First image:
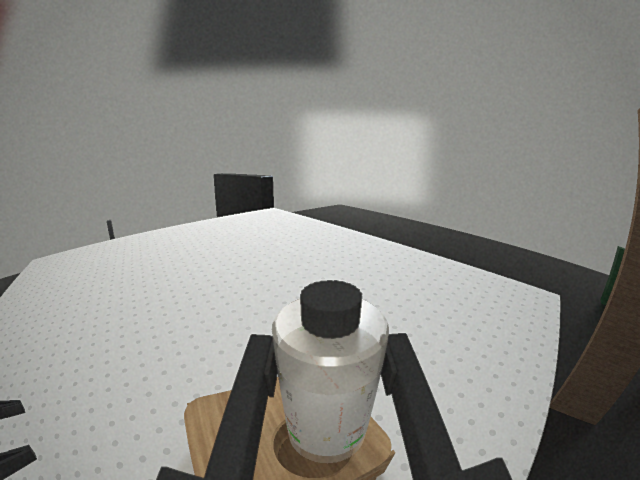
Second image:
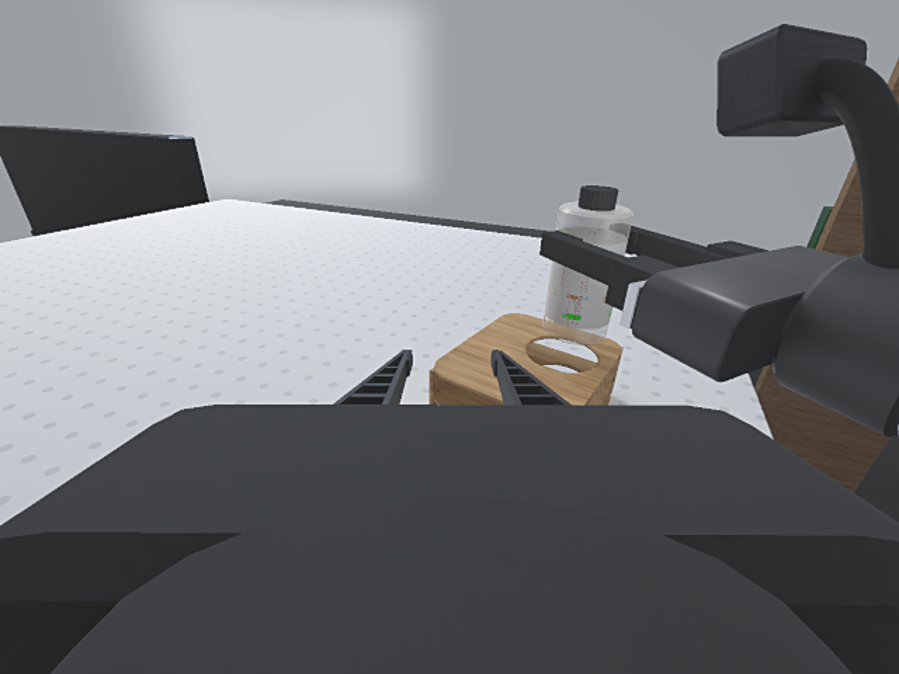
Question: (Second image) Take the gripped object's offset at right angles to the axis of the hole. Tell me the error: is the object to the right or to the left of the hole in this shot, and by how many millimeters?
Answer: To the right, 6 millimeters
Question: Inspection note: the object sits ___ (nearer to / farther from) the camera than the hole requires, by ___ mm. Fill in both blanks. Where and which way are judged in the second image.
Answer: Farther from, 6 mm
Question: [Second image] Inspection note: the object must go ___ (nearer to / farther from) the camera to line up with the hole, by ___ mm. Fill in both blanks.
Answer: Nearer to, 6 mm
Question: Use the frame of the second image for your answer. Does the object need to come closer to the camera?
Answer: Yes.
